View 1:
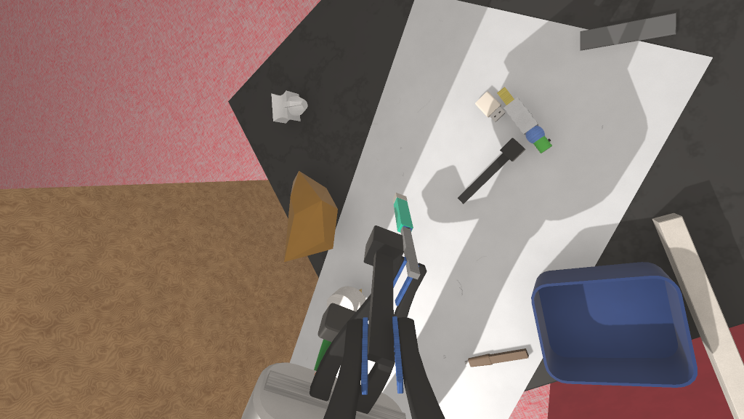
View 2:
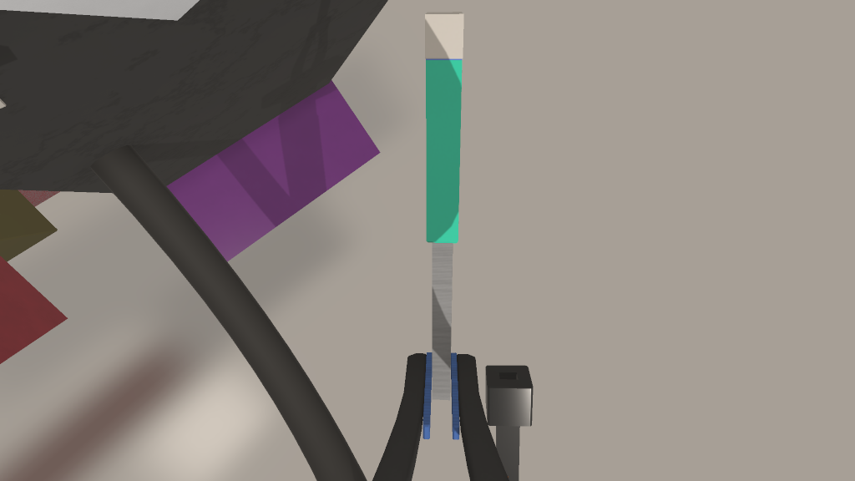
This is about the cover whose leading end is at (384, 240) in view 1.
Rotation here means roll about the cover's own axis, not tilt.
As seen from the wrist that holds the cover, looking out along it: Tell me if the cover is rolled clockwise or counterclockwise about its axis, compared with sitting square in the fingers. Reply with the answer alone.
clockwise
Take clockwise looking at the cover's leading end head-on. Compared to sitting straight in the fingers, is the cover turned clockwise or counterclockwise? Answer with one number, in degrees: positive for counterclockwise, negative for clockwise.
24
